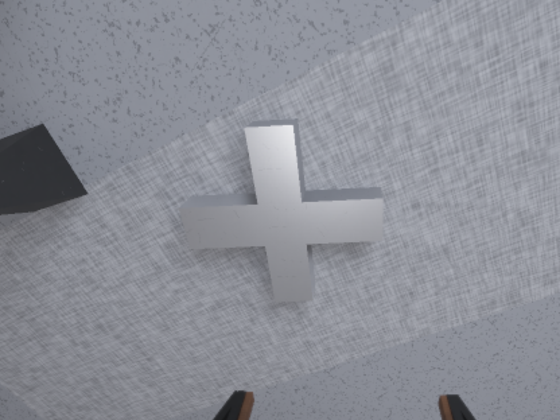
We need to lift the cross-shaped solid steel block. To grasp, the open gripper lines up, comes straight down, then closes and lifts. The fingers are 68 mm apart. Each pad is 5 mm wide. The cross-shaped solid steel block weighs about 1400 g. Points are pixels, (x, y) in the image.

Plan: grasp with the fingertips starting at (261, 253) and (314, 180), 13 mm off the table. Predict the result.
It's held firmly, and lifts cleanly.
